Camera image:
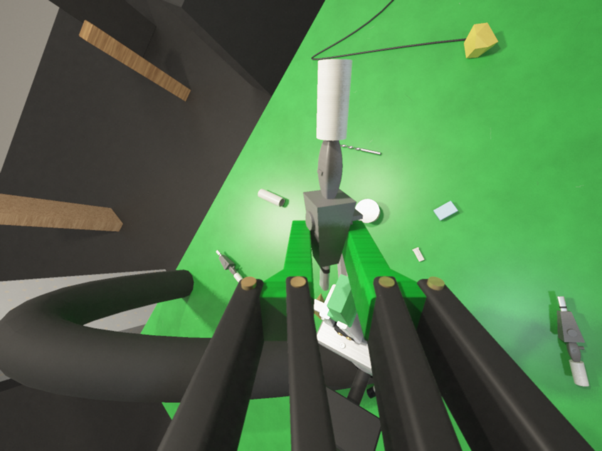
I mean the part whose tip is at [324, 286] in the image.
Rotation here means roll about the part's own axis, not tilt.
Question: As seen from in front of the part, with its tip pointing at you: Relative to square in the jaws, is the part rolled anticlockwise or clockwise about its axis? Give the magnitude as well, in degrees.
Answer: 18° clockwise

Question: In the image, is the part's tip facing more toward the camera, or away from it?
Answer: away

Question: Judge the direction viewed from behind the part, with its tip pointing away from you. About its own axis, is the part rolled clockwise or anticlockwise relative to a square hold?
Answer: anticlockwise

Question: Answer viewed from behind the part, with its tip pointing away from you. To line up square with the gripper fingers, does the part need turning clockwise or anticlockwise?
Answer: clockwise
